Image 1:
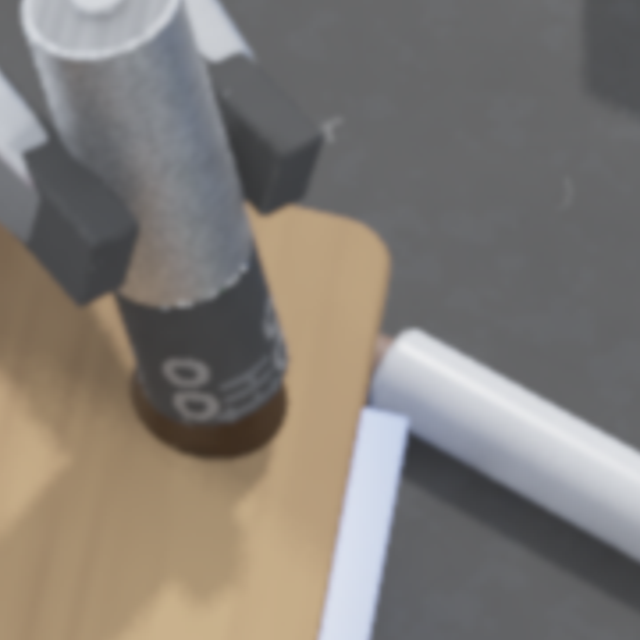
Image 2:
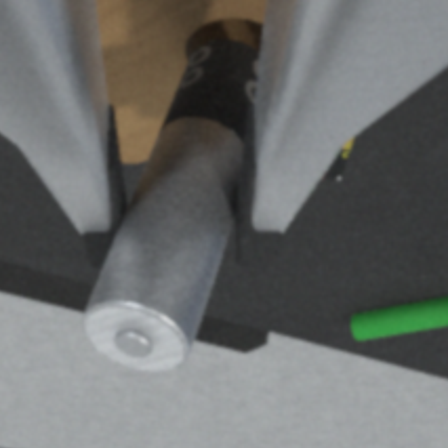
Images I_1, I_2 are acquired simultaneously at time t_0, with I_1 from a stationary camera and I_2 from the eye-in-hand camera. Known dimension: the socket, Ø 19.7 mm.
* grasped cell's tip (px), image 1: (215, 369)
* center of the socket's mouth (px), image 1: (209, 395)
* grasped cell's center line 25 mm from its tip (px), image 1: (173, 233)
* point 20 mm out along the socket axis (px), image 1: (232, 297)
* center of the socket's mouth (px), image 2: (234, 52)
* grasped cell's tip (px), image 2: (231, 79)
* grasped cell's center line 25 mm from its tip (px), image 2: (198, 168)
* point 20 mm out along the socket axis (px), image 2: (229, 143)
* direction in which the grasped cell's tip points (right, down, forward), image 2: [0.28, -0.84, 0.46]
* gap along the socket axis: 5.9 mm
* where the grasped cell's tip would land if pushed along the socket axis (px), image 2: (232, 53)
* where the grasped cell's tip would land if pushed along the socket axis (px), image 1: (209, 397)

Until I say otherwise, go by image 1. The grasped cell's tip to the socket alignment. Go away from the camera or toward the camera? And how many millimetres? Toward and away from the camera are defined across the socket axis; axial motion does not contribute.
0.4 mm away
